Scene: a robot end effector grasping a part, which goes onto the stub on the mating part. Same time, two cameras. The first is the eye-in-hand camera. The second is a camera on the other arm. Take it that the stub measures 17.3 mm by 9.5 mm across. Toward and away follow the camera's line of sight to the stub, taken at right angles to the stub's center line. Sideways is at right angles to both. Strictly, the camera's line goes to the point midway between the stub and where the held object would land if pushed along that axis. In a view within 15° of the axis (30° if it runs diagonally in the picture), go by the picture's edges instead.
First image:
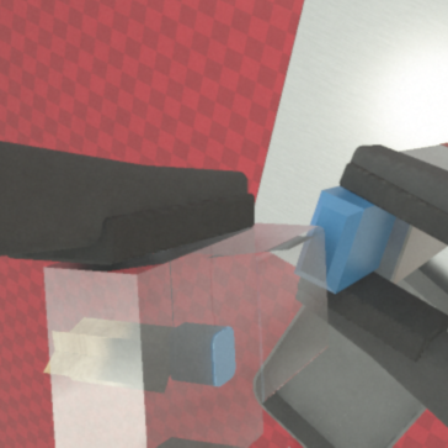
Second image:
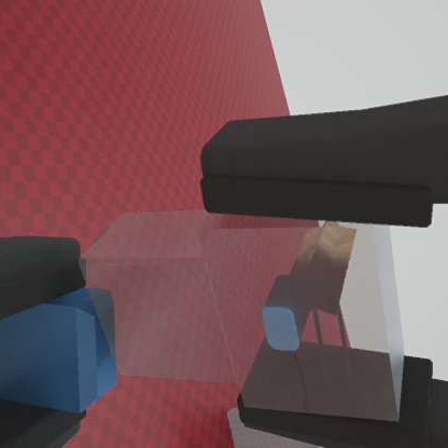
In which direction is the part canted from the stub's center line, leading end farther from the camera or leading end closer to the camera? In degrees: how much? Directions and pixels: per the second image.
farther, 2°

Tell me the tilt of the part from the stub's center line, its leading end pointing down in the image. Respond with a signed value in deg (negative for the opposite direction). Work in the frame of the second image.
3

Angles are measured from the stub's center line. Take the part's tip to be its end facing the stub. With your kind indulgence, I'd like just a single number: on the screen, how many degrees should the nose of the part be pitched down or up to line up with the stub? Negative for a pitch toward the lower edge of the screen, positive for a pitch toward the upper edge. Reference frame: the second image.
+3°

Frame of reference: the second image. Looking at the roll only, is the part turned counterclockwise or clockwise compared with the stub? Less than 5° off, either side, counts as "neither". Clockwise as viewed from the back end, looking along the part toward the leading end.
counterclockwise
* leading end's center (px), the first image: (291, 284)
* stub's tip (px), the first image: (323, 243)
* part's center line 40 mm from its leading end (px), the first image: (125, 383)
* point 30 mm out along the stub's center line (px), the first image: (224, 285)
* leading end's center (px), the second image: (122, 291)
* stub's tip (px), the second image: (106, 350)
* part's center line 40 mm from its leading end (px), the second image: (359, 296)
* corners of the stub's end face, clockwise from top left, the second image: (94, 316), (114, 305), (116, 382), (97, 397)
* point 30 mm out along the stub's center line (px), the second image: (279, 374)
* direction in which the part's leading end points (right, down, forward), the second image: [-0.94, 0.06, 0.33]
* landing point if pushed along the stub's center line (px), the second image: (114, 290)
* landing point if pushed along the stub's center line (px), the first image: (295, 282)

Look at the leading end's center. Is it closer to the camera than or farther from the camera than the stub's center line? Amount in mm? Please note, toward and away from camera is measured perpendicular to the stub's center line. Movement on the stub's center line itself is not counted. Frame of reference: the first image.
farther, 9 mm

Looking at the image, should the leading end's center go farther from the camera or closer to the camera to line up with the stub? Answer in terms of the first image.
closer
